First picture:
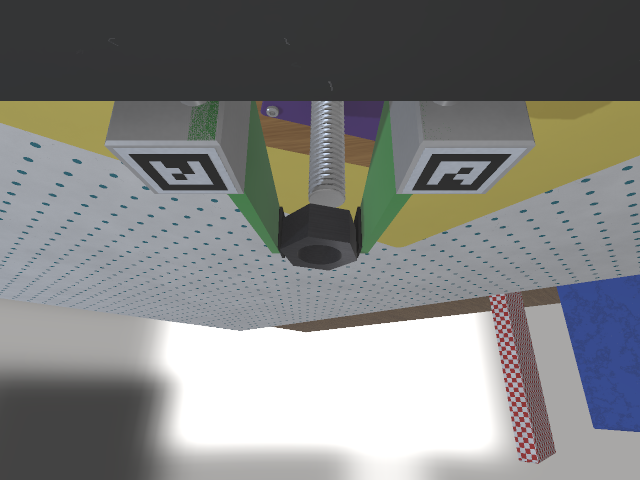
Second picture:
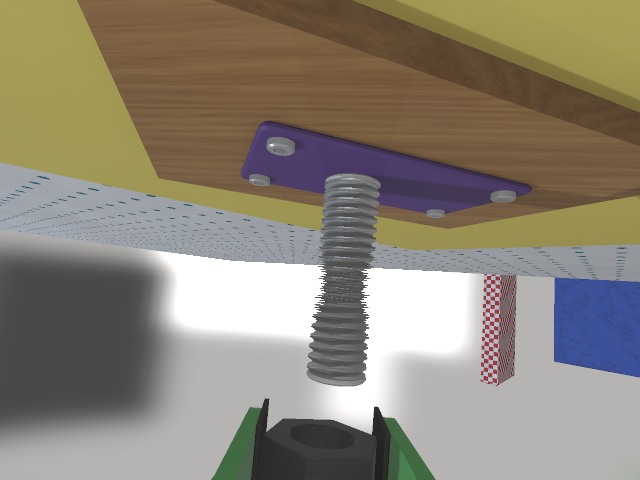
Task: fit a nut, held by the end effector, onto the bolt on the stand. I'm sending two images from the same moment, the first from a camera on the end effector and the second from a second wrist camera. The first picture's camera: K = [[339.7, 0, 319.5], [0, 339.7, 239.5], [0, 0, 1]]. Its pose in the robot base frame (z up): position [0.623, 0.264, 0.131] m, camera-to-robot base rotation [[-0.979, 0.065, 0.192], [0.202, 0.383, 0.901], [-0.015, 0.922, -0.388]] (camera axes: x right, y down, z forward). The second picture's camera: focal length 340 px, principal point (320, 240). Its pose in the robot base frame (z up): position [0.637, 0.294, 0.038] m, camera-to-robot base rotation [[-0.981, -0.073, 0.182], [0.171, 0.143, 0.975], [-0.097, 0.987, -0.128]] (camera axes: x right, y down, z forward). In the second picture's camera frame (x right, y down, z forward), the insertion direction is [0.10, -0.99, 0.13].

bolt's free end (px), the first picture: (326, 200)
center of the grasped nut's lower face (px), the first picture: (320, 223)
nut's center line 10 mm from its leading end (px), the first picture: (319, 246)
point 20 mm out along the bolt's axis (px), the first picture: (326, 245)
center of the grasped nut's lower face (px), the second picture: (322, 435)
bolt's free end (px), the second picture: (335, 377)
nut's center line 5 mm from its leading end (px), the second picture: (319, 458)
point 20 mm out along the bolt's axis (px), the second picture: (328, 460)
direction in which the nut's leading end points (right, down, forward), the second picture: [0.11, -0.97, 0.22]
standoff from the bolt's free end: 13 mm
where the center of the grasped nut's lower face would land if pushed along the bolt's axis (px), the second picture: (327, 381)
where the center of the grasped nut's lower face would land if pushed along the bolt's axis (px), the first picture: (321, 195)

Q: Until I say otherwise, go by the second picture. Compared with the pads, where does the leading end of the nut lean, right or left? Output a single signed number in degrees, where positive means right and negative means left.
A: 2

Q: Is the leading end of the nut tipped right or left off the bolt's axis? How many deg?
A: right, 1°

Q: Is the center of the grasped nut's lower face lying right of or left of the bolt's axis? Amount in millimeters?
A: left, 2 mm

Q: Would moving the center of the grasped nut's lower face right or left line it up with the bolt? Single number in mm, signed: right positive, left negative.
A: 2

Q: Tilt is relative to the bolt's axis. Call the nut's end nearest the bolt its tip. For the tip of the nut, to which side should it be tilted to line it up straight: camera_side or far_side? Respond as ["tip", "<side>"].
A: ["tip", "camera_side"]

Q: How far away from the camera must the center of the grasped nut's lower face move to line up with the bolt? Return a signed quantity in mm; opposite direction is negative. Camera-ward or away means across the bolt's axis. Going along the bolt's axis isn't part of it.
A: 4

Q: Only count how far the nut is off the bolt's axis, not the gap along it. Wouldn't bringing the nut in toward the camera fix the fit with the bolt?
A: No
